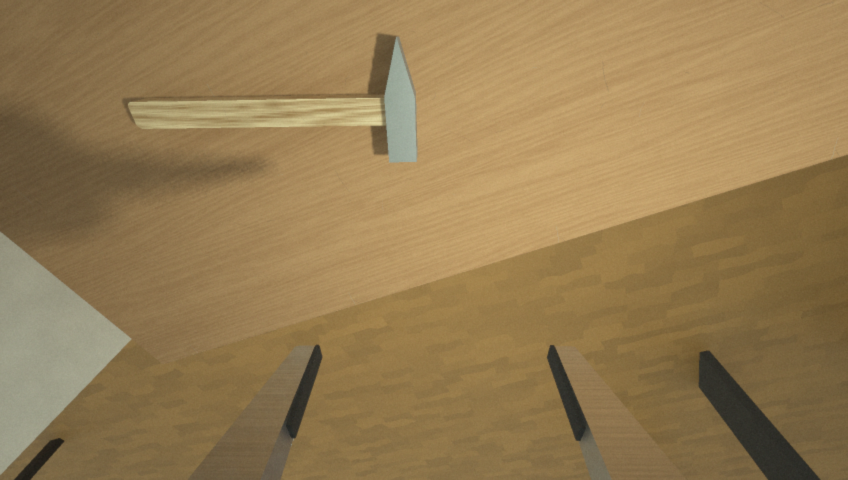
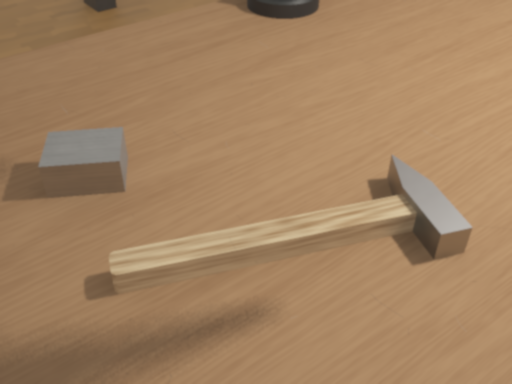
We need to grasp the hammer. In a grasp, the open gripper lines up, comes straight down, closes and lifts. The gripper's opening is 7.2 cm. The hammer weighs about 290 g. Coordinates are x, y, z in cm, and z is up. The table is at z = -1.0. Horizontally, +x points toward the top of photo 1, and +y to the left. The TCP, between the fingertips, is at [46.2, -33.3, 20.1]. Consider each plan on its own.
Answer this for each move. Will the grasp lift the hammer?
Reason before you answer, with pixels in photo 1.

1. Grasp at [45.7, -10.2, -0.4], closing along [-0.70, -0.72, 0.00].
Open fingertips: [116, 125] and [200, 183]
Their height above the table: 0.6 cm
Way in: clear.
Between the pads: nothing. They close 1.7 cm to the side of it.
Answer: No

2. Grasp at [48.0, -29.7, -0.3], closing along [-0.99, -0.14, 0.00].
Open fingertips: [377, 80] and [395, 171]
Their height above the table: 0.7 cm
Way in: clear.
The fingers overlap it by 1.5 cm from their tips.
Width at the pads: 4.7 cm
Once gripped, the pads press on it about 5° from head-on.
Weight: about 290 g
Center of mass: [383, 113], 1.6 cm horizontally from the middle of where it's gripped
The pads can hold that.
Answer: Yes

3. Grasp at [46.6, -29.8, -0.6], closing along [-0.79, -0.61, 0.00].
Open fingertips: [360, 110] and [417, 178]
Their height above the table: 0.4 cm
Way in: a finger hits the hammer at [360, 110].
Answer: No

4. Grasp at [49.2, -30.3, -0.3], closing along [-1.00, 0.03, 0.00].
Open fingertips: [395, 158] and [393, 62]
Their height above the table: 0.7 cm
Way in: a finger hits the hammer at [391, 63].
Answer: No

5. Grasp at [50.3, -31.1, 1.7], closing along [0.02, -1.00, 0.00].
Open fingertips: [352, 105] and [452, 103]
Their height above the table: 2.7 cm
Way in: clear.
Between the pads: nothing. They close 0.5 cm short of it.
Answer: No
